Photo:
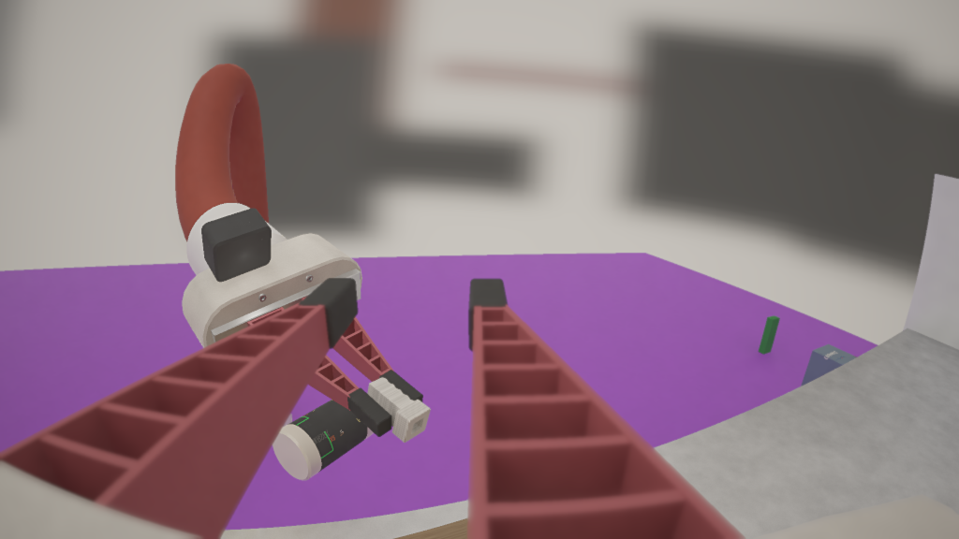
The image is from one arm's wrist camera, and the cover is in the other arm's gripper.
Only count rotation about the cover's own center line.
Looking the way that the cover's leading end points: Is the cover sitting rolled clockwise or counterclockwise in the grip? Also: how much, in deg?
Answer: counterclockwise, 11.7 degrees
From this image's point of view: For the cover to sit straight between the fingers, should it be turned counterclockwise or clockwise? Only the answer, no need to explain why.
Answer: counterclockwise
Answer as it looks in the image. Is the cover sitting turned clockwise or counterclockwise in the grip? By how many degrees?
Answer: clockwise, 11.7 degrees
